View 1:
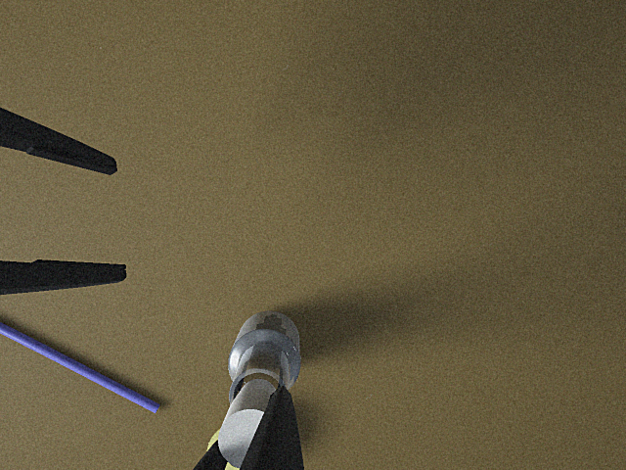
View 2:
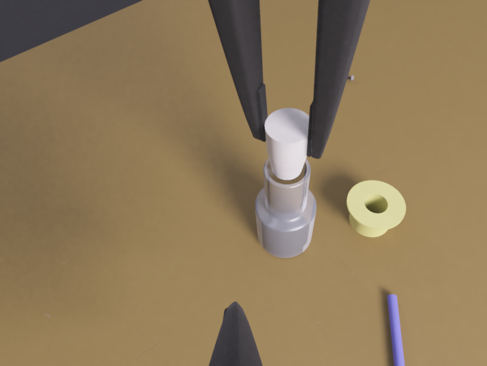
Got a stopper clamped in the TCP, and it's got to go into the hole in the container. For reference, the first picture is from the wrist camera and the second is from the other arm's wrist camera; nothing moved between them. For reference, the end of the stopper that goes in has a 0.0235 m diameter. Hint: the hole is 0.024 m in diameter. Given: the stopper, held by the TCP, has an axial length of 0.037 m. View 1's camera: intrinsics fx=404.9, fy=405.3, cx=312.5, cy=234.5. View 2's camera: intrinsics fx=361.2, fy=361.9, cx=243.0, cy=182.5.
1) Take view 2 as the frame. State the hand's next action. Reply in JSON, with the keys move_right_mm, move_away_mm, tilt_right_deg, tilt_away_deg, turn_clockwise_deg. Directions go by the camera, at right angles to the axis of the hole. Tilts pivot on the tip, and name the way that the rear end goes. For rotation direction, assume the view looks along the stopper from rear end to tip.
{"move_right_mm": 0.1, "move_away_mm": -0.2, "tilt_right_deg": 0, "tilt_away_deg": 0, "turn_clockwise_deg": 0}
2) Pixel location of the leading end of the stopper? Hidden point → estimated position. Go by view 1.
(258, 397)
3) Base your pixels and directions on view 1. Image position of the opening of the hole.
(258, 396)
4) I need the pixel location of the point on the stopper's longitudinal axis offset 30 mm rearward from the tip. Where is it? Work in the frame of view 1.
(251, 430)
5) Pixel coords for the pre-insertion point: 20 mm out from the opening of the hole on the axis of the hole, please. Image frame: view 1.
(254, 417)
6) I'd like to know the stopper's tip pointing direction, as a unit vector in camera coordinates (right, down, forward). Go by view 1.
[-0.04, -0.06, 1.00]
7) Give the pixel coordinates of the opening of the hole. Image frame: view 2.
(286, 168)
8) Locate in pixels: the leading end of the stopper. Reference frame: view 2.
(286, 167)
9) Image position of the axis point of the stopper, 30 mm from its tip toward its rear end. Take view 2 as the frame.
(288, 133)
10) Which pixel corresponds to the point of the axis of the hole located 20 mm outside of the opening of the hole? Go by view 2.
(287, 146)
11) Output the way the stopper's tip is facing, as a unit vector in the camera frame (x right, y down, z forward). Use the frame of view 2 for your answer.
[0.07, 0.57, 0.82]
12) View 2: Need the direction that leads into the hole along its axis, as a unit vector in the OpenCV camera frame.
[0.08, 0.57, 0.82]
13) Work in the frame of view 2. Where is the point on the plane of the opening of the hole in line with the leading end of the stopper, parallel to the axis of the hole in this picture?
(286, 167)
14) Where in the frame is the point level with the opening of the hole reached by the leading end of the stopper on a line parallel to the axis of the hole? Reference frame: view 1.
(258, 396)
